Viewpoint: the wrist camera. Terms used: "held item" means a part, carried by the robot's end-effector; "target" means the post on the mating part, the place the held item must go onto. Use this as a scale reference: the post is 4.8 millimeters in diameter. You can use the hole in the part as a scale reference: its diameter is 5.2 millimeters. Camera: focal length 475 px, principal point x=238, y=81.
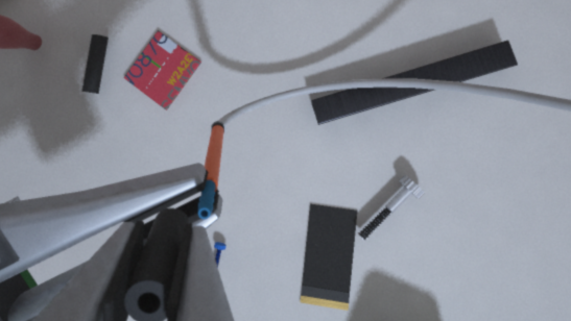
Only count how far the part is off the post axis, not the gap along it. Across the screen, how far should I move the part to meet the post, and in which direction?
8.8 mm to the right
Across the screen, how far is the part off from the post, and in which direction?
8.8 mm to the left
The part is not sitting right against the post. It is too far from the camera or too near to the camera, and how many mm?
Too far from the camera, by 3.1 mm.
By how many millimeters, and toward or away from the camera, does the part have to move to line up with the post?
3.1 mm toward the camera.
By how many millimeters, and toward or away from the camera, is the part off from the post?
3.1 mm away from the camera.
